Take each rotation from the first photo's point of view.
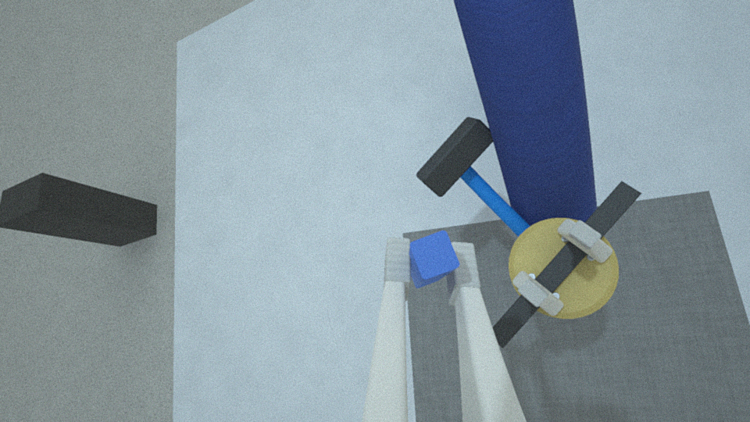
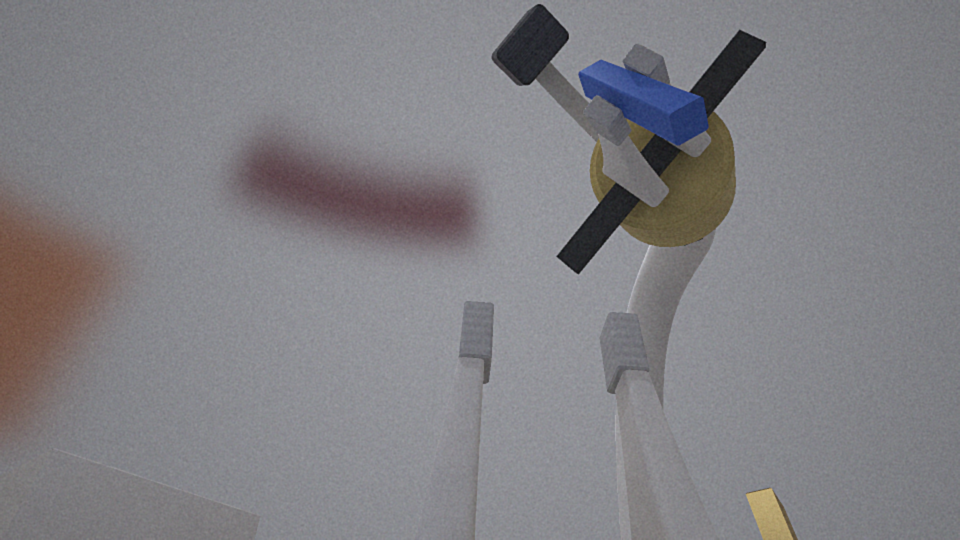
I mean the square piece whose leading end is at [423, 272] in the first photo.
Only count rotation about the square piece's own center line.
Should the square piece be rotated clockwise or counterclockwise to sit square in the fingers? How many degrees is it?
clockwise, 24°

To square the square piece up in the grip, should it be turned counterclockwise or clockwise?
clockwise
